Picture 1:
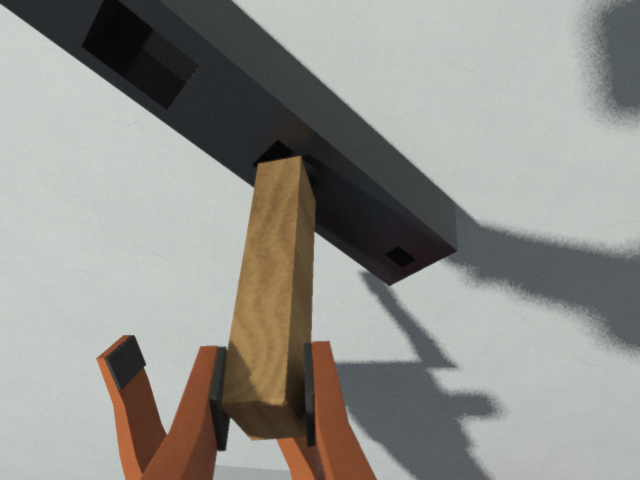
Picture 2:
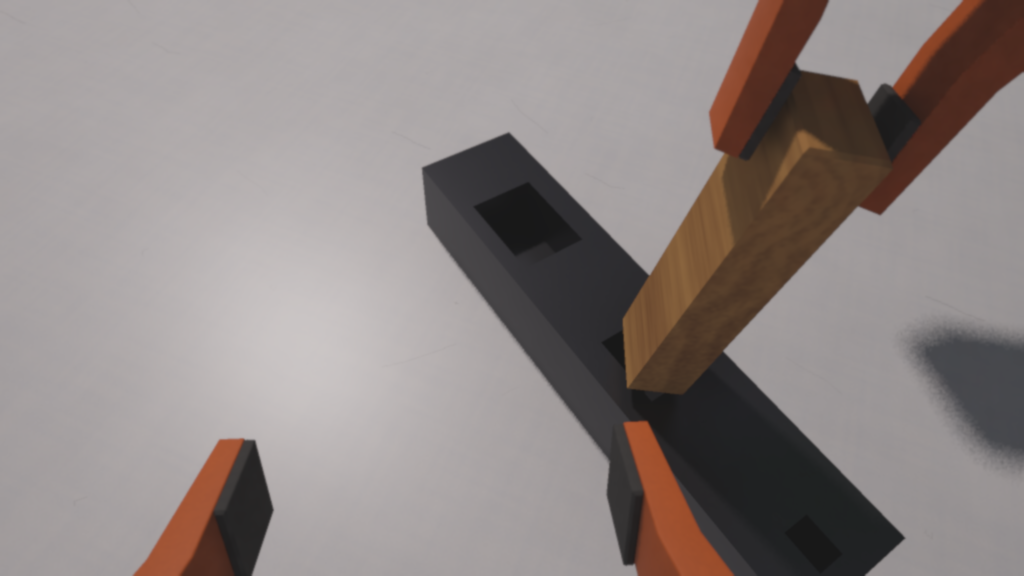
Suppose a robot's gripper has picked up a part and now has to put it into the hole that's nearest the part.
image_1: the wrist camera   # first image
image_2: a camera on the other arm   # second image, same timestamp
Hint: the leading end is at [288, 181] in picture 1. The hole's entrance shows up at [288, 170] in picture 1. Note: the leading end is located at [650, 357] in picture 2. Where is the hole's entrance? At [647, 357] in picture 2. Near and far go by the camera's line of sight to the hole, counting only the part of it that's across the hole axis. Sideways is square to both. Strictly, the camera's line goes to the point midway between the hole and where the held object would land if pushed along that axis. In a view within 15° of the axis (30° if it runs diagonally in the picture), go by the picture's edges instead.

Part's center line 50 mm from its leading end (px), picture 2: [737, 242]
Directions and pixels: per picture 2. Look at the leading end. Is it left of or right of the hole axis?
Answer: Right
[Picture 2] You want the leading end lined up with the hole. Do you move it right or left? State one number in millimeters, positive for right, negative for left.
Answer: -1
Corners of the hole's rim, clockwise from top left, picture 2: [601, 342], [643, 317], [695, 373], [651, 401]
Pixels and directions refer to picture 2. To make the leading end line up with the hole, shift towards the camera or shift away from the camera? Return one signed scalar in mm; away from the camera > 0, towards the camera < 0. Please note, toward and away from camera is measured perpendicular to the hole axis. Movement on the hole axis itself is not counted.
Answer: 2
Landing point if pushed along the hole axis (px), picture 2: [648, 364]
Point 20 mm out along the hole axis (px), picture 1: [276, 209]
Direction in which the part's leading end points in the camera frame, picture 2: [-0.17, 0.55, 0.82]
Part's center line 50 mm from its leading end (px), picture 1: [277, 300]
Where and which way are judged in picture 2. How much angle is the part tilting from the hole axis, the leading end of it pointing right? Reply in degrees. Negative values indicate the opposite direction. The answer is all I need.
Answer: -8.0
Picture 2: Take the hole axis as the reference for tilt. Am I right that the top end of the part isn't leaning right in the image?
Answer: No
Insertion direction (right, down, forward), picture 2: [-0.04, 0.60, 0.80]
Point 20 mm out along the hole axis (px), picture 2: [664, 316]
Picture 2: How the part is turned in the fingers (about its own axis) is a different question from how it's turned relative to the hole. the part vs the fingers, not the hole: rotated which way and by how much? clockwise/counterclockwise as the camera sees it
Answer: counterclockwise, 13.9°
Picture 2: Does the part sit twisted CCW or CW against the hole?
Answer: It sits twisted 35.8° CW.
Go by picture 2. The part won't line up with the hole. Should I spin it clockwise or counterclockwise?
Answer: Spin it 35.8° counterclockwise.
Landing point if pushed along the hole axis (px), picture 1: [290, 175]
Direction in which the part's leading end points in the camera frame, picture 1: [0.01, -0.73, 0.68]
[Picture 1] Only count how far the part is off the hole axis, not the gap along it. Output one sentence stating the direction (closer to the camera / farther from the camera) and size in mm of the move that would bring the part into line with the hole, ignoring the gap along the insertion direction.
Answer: Move it 2 mm closer to the camera.
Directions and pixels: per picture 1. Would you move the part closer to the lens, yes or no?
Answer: Yes
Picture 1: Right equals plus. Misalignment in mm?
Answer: 1 mm
